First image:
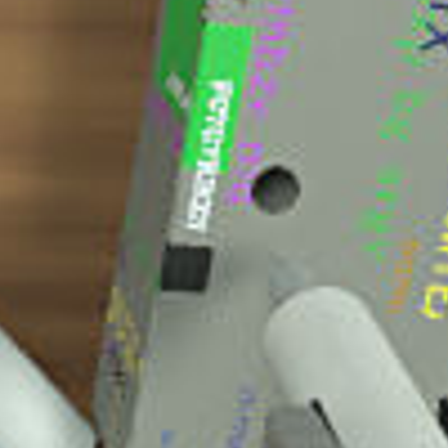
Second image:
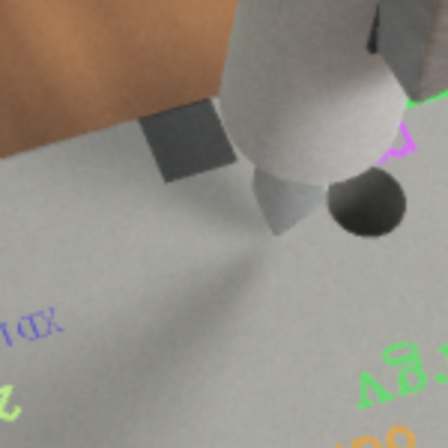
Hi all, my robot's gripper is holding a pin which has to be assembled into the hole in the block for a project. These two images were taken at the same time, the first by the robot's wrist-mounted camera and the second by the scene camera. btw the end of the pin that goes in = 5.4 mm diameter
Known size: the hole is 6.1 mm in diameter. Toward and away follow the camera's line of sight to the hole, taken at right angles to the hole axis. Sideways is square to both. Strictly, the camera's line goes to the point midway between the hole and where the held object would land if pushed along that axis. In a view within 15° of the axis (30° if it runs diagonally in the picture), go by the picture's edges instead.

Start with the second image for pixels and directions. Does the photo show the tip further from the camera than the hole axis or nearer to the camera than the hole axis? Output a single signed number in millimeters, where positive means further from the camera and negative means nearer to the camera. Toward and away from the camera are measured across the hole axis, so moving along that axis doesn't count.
-6
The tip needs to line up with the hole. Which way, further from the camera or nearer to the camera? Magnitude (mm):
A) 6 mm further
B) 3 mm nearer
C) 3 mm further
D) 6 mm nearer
A
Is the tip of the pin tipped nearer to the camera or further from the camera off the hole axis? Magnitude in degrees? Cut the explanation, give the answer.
further, 1°
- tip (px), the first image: (272, 257)
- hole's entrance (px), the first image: (275, 190)
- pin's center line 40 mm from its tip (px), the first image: (364, 423)
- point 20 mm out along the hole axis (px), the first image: (322, 252)
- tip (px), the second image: (277, 231)
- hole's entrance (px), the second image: (366, 201)
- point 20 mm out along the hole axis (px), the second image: (414, 81)
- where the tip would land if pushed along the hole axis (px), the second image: (274, 239)
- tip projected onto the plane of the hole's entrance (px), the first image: (269, 252)
